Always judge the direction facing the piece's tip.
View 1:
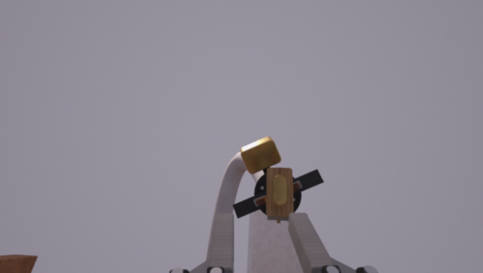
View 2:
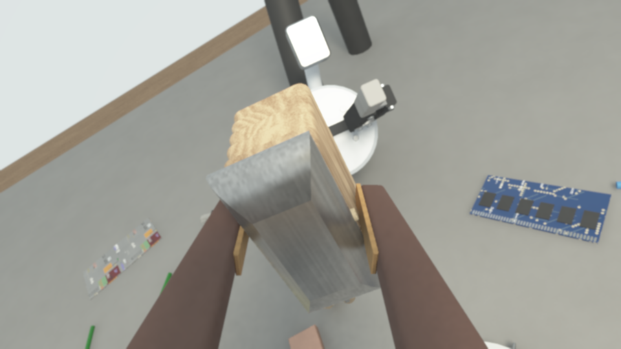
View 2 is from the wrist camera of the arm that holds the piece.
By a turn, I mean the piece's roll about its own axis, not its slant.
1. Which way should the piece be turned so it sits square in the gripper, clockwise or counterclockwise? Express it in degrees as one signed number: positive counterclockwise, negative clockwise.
24
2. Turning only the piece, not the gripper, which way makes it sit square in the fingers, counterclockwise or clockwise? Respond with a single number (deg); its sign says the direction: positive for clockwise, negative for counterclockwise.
-24
